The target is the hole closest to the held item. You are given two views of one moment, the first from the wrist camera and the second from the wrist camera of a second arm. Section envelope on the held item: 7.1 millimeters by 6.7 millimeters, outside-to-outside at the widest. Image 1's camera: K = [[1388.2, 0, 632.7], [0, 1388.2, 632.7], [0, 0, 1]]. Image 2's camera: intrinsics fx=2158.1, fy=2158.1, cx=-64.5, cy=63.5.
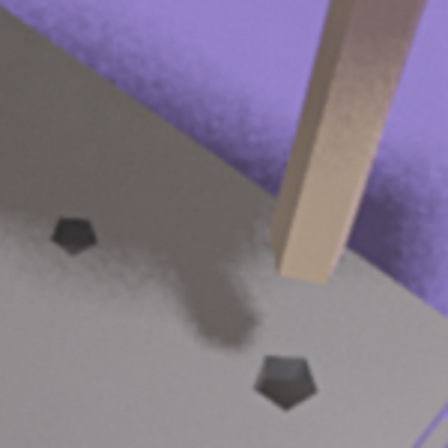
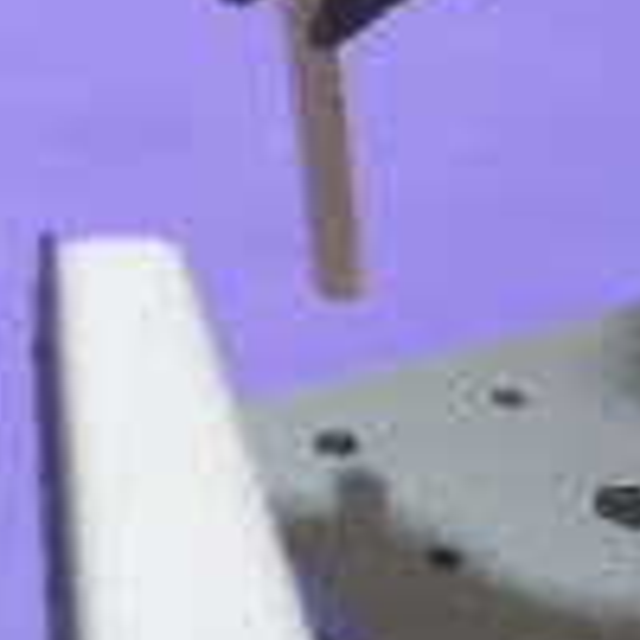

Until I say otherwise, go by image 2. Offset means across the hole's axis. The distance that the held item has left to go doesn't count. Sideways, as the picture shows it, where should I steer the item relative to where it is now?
Further right
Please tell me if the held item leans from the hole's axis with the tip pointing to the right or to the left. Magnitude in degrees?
8° right
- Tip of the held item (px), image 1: (304, 254)
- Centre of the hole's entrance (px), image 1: (285, 381)
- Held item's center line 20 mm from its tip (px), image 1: (345, 116)
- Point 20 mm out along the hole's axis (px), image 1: (294, 292)
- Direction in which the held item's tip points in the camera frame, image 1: [-0.38, 0.35, 0.86]
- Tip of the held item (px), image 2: (338, 289)
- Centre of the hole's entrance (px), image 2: (336, 443)
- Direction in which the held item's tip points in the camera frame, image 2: [0.17, 0.89, 0.42]
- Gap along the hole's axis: 26.0 mm
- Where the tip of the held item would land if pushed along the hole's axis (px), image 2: (330, 445)
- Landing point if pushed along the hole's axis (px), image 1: (291, 375)
